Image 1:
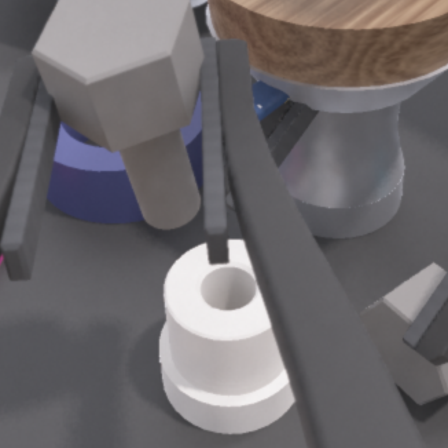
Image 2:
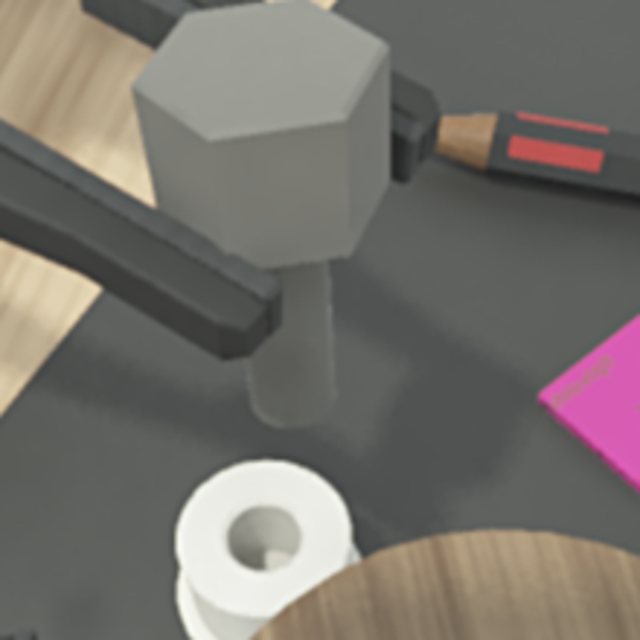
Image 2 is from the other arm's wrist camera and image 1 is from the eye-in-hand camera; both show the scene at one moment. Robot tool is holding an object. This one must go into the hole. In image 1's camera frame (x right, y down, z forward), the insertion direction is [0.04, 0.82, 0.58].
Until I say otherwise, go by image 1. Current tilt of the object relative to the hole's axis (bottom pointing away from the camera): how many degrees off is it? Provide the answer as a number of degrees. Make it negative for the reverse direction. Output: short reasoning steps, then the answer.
Bottom at (172, 208)
30 mm back along its center line: (127, 72)
If it were straight, that would be at (157, 52)
The difference has a component of 14.9 px toward the camera
At about 4.11 px/mm, that's 14.9 / 4.11 = 3.6 mm
Its tail end leans asin(3.6 / 30) = 7° that way, so its bottom points away from the camera
Answer: 7
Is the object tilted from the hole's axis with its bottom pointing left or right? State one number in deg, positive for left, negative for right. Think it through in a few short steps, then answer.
Bottom at (172, 208)
30 mm back along its center line: (127, 72)
If it were straight, that would be at (157, 52)
The difference has a component of 30.4 px left
At about 7.25 px/mm, that's 30.4 / 7.25 = 4.2 mm
Its tail end leans asin(4.2 / 30) = 8° that way, so its bottom points right
Answer: -8
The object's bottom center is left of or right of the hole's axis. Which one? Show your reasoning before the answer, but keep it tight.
Bottom at (172, 208), hole at (228, 285)
Gap along the axis ≈ 18.9 mm
Pushed straight in, it lands at (180, 288)
Its miss has a component of 47.9 px left
Scale that way ≈ 5.83 px/mm
Offset = 47.9 / 5.83 = 8.2 mm
Answer: left
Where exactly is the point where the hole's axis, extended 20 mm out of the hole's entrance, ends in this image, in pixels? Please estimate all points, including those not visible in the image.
(223, 200)
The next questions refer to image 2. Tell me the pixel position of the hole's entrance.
(263, 535)
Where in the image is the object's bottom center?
(293, 403)
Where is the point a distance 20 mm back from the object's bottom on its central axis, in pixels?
(279, 254)
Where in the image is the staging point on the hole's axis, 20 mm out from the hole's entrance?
(250, 450)
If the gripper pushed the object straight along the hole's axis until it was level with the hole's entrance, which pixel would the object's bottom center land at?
(300, 488)
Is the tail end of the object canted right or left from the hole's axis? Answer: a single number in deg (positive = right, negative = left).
0
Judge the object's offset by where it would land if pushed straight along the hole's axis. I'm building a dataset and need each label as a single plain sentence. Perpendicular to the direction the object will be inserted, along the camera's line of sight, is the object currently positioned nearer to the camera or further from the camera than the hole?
It is positioned further from the camera.
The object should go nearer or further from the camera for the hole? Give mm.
Nearer, 6.2 mm.
